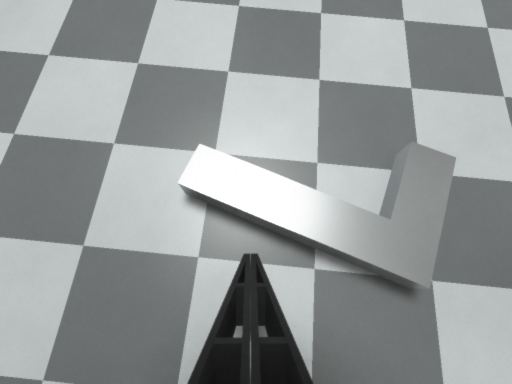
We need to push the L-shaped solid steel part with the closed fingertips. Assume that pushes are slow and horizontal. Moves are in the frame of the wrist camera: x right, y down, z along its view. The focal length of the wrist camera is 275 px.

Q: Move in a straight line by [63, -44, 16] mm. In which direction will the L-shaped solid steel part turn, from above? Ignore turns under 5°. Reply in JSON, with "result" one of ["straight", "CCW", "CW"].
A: {"result": "CW"}
